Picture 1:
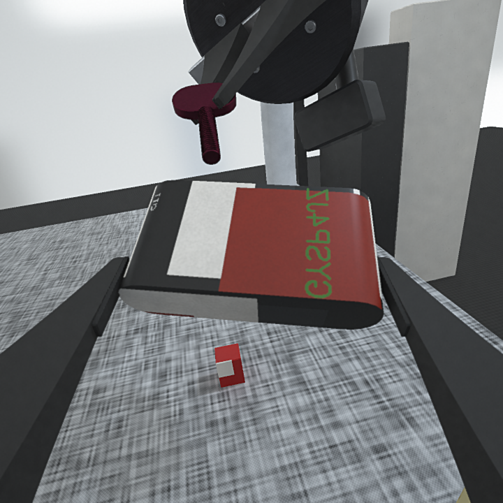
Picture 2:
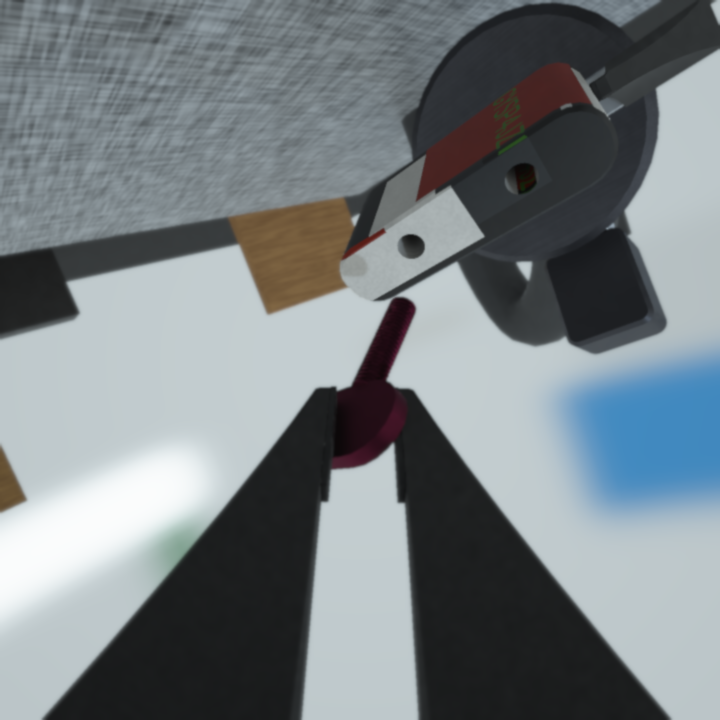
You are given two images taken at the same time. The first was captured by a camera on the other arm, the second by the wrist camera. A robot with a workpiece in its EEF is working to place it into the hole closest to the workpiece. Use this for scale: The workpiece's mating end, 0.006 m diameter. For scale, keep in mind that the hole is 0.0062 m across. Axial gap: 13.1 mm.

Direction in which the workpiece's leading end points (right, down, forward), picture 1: [0.15, 0.82, -0.55]
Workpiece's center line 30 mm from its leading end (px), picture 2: (351, 421)
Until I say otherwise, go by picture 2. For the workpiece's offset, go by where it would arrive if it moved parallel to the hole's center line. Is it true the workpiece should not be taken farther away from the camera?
Yes
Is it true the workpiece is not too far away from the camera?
No
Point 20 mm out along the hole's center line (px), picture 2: (400, 298)
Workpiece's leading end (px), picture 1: (211, 158)
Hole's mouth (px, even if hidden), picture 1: (220, 202)
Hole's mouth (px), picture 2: (411, 246)
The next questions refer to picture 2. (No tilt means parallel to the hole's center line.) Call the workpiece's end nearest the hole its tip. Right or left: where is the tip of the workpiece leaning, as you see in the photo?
right
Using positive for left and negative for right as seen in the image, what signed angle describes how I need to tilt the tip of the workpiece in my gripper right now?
10°
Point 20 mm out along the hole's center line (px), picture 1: (229, 157)
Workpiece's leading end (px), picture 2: (403, 306)
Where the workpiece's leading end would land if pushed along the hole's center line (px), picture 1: (204, 188)
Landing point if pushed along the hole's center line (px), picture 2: (409, 273)
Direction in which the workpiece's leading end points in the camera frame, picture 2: [0.35, -0.74, 0.57]
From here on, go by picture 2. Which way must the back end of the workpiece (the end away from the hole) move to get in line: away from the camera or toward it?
Toward it
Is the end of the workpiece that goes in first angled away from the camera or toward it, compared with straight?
toward
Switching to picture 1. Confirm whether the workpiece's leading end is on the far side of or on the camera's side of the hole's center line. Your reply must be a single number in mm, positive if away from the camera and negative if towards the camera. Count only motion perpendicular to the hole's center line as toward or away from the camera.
-4.0
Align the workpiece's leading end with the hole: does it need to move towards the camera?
No
